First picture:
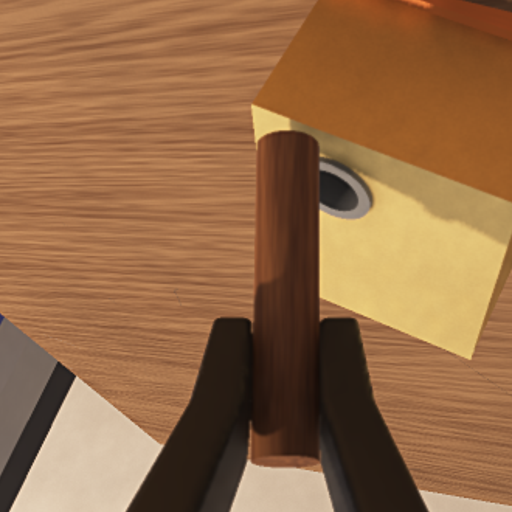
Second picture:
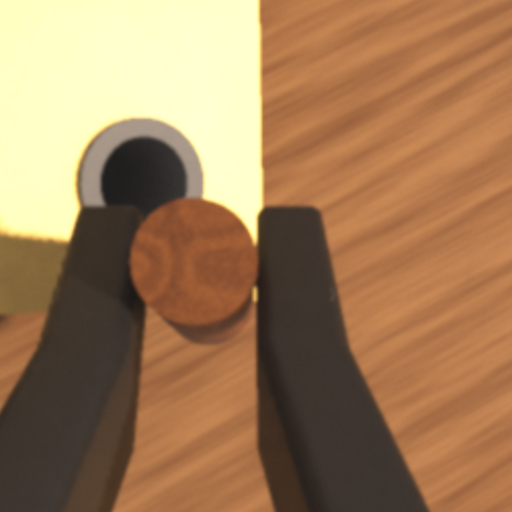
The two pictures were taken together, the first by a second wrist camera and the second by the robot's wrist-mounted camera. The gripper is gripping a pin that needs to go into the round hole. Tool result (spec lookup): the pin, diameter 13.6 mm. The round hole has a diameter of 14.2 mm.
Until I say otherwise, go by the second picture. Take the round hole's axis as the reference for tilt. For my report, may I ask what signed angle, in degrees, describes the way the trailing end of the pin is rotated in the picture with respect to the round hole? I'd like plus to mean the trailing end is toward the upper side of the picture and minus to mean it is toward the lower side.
+5°
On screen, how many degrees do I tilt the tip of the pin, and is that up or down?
5°, up
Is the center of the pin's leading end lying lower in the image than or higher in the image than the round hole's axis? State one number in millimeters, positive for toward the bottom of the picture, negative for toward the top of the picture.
16
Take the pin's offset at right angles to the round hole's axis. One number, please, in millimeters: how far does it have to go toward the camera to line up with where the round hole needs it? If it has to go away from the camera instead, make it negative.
+10 mm
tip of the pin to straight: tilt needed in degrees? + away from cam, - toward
-26°
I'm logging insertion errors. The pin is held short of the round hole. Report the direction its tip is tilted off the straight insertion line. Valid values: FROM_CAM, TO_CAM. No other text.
FROM_CAM
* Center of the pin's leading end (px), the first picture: (287, 146)
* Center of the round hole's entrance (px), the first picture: (330, 191)
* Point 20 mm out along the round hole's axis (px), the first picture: (293, 257)
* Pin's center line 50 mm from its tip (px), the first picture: (286, 367)
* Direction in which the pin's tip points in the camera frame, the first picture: [0.00, -0.96, 0.27]
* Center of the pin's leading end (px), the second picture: (208, 300)
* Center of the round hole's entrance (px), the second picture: (144, 183)
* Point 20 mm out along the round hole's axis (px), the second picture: (198, 184)
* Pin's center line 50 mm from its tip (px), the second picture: (199, 274)
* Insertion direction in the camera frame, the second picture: [-0.43, -0.07, 0.90]
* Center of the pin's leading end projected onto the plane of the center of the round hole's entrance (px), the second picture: (196, 298)
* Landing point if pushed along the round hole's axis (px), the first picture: (297, 130)
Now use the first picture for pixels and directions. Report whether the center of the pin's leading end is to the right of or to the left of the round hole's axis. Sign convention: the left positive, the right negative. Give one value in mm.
13
